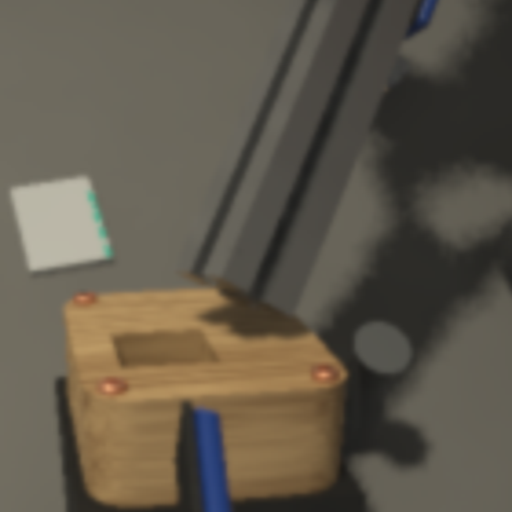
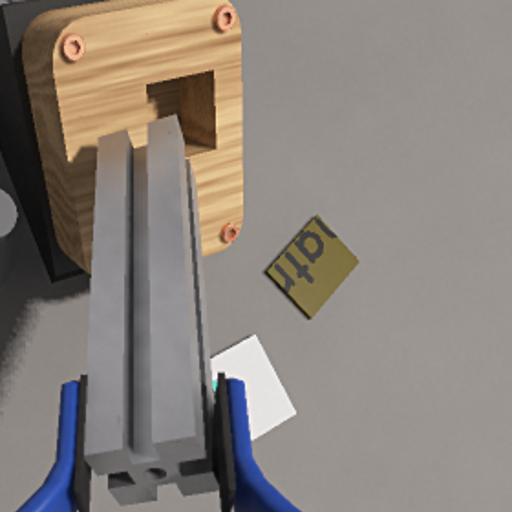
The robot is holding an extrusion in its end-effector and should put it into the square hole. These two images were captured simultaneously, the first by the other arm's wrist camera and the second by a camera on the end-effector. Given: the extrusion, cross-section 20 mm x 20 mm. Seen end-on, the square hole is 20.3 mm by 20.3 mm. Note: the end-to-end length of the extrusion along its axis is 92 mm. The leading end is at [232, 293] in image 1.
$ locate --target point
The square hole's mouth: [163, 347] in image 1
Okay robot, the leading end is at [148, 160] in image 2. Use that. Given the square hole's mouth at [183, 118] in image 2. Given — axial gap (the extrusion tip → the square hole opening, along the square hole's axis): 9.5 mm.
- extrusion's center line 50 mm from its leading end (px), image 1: [315, 92]
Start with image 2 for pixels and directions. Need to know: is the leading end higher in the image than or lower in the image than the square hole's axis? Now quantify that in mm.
lower, 12.6 mm
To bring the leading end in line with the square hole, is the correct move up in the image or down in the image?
up
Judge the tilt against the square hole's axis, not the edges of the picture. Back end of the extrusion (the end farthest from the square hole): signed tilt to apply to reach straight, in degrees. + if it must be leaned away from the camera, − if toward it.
16°
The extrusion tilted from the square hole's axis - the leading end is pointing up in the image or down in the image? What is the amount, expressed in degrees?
up, 30°
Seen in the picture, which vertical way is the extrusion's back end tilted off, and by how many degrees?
Down, 30°
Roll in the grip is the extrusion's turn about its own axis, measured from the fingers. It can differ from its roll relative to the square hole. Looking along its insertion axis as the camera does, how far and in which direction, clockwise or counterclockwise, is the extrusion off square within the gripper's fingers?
It's 16° counterclockwise off square in the fingers.
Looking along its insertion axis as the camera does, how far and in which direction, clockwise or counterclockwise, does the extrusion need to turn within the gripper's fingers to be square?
It needs to turn 16° clockwise in the fingers.
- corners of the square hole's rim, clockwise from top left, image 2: [145, 84], [214, 69], [216, 149], [153, 166]
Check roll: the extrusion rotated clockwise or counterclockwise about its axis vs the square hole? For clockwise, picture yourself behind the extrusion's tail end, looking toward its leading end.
counterclockwise
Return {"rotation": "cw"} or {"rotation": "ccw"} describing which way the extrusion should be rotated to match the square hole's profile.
{"rotation": "cw"}
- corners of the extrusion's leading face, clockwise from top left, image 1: [173, 270], [221, 277], [292, 317], [242, 307]
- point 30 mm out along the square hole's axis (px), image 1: [161, 207]
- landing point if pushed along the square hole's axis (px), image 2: [132, 152]
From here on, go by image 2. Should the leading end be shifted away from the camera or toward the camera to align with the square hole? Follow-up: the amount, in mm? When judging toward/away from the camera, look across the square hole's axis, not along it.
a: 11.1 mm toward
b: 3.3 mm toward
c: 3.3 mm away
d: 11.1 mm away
d
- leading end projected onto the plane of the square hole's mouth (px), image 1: [231, 335]
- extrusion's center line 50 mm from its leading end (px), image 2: [151, 303]
